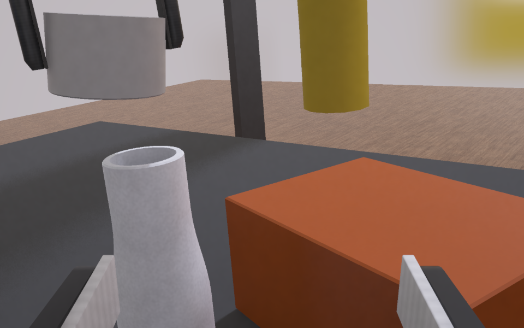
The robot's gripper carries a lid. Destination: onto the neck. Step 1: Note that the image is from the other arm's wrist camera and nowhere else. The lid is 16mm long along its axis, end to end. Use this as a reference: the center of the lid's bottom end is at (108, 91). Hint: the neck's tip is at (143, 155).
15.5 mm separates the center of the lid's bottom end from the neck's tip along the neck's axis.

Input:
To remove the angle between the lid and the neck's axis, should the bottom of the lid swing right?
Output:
Yes
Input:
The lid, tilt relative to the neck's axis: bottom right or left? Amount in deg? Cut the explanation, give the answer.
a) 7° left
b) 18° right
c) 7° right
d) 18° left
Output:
a
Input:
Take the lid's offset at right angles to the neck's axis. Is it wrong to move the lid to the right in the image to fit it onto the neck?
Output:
No
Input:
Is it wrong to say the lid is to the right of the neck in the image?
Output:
Yes
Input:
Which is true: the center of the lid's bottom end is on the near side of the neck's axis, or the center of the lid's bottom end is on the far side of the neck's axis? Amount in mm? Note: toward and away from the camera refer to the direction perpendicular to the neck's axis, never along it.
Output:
1.0 mm to the near side
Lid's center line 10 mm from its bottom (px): (107, 43)
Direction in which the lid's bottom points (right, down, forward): [-0.05, 0.96, 0.27]
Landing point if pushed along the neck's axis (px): (119, 160)
